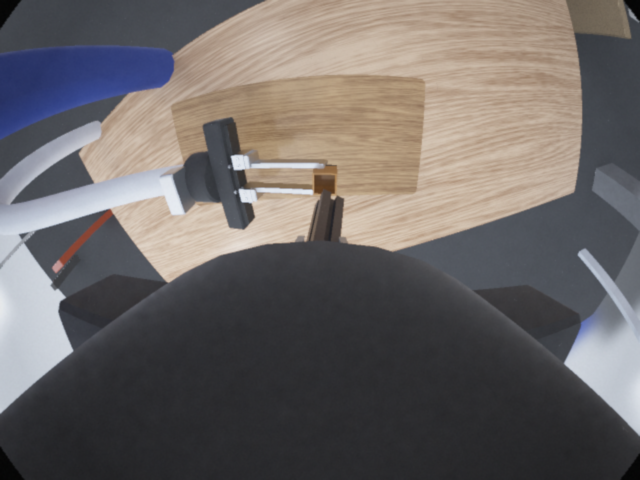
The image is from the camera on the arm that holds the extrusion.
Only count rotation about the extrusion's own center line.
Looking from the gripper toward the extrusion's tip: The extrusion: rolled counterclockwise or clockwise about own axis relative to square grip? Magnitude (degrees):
Clockwise, 24°
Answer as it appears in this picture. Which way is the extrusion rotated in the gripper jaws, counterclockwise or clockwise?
Clockwise
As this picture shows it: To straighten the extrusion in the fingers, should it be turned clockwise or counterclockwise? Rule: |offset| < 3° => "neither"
Counterclockwise
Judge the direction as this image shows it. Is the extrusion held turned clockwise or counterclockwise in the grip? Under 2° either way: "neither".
Clockwise
